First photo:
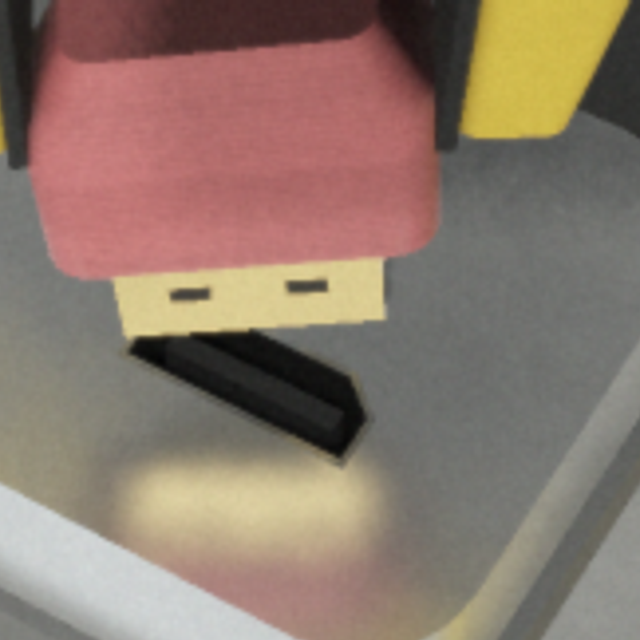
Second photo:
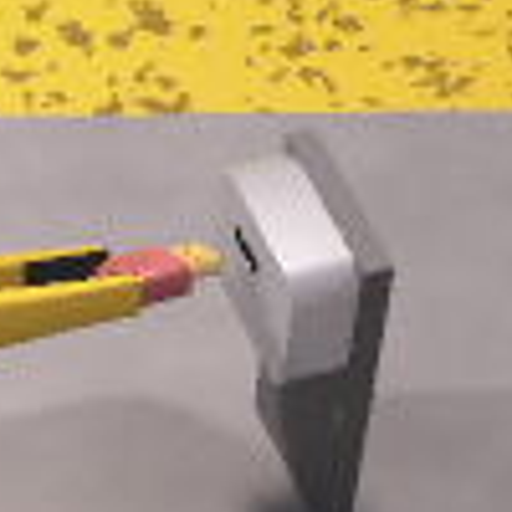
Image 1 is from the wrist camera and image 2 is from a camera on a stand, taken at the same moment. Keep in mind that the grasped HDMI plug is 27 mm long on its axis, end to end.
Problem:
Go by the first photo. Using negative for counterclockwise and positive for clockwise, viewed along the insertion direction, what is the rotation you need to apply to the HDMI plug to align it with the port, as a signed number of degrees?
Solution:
+31°
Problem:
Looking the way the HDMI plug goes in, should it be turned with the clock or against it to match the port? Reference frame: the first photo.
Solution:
With it
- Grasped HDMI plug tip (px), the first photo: (254, 294)
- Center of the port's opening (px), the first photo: (253, 372)
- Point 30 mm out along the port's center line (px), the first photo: (254, 68)
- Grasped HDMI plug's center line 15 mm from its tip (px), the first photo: (234, 141)
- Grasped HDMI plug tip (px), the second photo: (210, 258)
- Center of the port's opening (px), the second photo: (246, 249)
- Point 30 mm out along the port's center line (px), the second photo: (125, 280)
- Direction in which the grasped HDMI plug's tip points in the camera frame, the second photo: [0.93, -0.27, 0.25]
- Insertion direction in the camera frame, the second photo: [0.95, -0.25, 0.19]
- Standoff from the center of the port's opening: 9 mm
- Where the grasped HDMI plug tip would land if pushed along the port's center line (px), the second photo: (246, 250)
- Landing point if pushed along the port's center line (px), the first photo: (253, 372)
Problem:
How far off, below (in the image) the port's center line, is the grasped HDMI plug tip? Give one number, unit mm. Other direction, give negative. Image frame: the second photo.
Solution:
0
